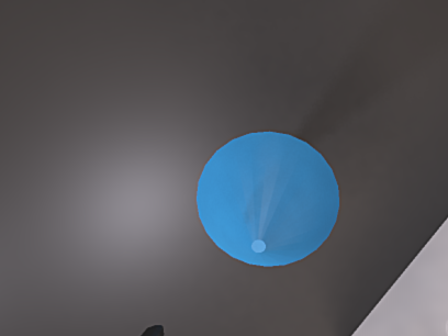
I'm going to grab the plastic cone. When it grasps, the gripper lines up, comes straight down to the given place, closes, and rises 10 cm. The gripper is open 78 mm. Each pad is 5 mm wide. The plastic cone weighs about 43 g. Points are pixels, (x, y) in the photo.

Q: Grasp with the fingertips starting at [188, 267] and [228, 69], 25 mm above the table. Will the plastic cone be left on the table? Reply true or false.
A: true
